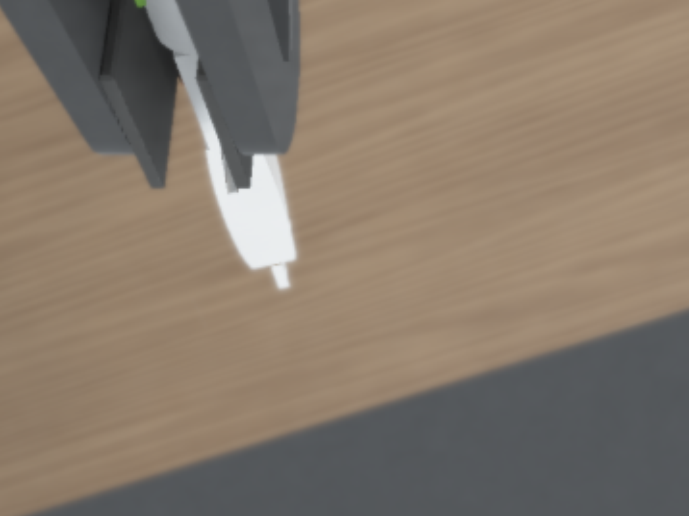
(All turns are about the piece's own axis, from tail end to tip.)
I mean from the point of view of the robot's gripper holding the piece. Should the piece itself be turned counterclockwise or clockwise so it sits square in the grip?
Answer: clockwise
